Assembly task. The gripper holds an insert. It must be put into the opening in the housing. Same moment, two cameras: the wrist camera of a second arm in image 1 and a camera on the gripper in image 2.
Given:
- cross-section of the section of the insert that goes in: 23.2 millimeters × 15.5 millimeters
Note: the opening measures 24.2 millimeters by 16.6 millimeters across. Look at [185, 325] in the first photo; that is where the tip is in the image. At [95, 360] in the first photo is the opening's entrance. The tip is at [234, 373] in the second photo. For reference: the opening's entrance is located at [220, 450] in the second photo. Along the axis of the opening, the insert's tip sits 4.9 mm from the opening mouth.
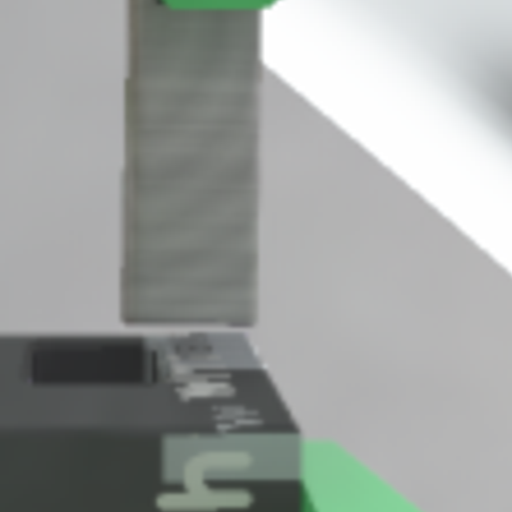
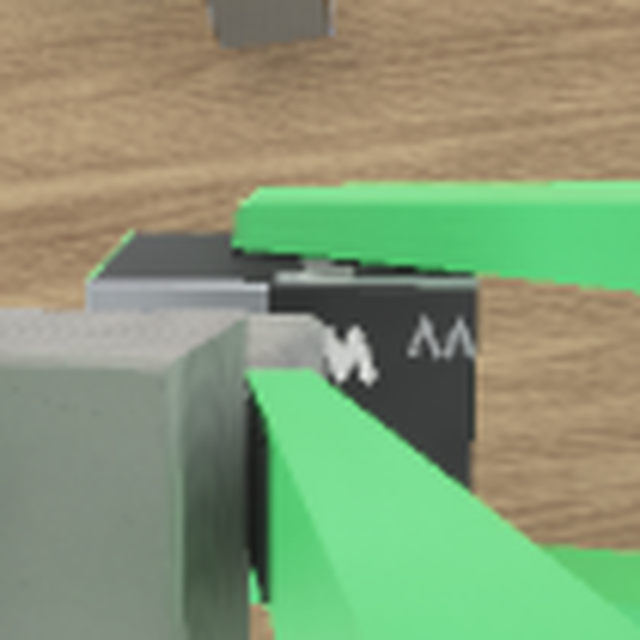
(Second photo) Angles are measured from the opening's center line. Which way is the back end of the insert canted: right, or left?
It's canted left.

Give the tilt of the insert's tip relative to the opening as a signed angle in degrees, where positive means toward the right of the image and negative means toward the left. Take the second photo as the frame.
+11°

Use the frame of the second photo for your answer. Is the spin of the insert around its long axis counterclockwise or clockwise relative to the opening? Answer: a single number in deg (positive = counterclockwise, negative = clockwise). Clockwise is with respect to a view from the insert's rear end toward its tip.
1

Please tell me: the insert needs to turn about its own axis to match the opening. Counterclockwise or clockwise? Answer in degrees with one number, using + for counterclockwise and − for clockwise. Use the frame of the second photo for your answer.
-1

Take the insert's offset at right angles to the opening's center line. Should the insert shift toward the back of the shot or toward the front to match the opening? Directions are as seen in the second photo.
Toward the back

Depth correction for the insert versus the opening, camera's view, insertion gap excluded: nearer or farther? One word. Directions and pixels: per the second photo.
farther
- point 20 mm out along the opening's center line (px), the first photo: [95, 203]
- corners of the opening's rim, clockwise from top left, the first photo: [33, 340], [155, 339], [165, 382], [26, 383]
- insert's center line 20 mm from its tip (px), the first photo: [188, 166]
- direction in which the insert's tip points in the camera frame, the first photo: [-0.02, 1.00, 0.04]
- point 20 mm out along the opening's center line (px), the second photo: [204, 497]
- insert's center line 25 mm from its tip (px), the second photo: [169, 418]
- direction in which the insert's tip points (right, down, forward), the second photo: [0.35, -0.21, 0.91]
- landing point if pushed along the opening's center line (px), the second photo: [238, 364]
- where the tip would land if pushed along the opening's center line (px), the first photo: [184, 363]

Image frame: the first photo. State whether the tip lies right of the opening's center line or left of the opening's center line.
right
